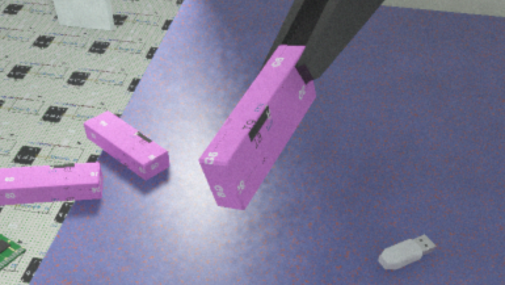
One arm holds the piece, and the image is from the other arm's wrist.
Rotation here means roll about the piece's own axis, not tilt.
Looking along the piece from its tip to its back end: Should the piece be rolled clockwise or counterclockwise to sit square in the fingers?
Counterclockwise
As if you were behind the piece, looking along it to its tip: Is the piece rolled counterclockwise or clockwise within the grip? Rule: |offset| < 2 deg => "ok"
Counterclockwise
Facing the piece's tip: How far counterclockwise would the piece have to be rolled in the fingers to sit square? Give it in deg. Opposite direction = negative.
22
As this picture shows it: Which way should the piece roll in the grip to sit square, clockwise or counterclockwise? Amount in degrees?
22 deg counterclockwise
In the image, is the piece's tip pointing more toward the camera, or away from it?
Toward
